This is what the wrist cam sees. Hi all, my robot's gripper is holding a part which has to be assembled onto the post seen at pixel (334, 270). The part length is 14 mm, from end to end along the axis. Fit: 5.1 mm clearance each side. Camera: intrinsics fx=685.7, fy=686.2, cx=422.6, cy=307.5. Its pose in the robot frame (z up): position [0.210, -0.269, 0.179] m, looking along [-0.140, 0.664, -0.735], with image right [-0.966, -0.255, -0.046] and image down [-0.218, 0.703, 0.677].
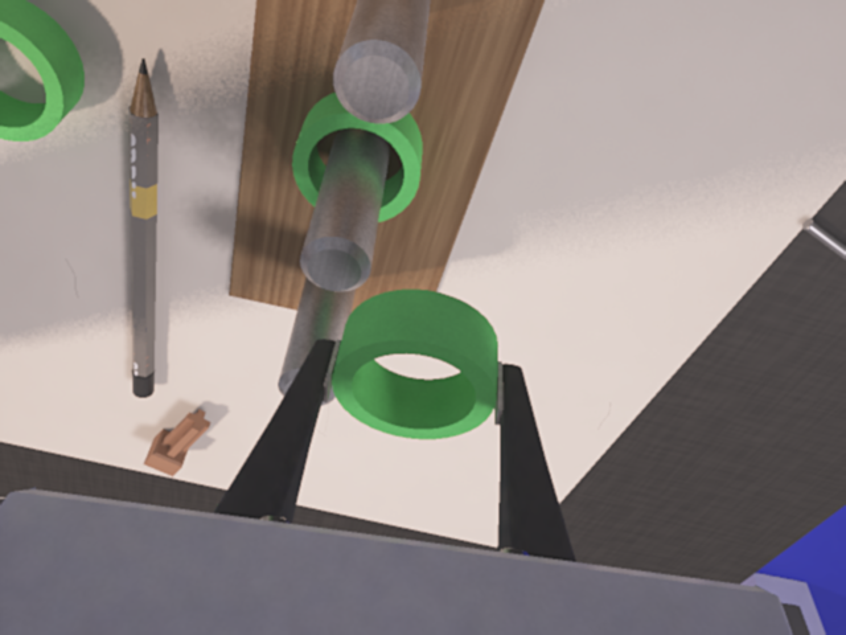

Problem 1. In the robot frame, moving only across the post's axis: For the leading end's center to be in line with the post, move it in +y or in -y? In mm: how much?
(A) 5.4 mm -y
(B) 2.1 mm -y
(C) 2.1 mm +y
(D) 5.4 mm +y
A
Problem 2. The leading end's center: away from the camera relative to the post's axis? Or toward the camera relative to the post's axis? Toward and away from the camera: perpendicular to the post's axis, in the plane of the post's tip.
away
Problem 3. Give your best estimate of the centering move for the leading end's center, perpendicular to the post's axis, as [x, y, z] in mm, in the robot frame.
[22.4, -5.4, 0.0]
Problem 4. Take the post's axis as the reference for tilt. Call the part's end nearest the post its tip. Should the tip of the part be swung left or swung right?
It should be swung left.
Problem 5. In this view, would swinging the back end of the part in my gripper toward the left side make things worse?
Yes
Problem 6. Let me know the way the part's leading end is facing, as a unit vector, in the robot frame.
[-0.04, -0.09, -1.00]
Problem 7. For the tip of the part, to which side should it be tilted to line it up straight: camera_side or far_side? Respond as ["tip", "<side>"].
["tip", "far_side"]
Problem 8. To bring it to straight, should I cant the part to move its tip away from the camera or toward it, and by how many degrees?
Tip away from the camera, 5°
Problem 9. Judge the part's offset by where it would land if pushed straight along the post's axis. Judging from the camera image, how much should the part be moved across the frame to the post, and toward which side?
21.7 mm toward the left
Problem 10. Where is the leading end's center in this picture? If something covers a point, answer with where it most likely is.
[420, 342]
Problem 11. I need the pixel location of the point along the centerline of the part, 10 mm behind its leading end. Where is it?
[415, 377]
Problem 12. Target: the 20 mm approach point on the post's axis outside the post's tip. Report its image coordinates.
[320, 332]
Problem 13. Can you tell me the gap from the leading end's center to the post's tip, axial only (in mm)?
11.4
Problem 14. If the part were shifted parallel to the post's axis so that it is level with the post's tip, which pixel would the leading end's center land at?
[423, 308]
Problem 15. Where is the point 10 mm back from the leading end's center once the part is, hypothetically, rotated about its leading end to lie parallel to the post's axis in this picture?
[418, 375]
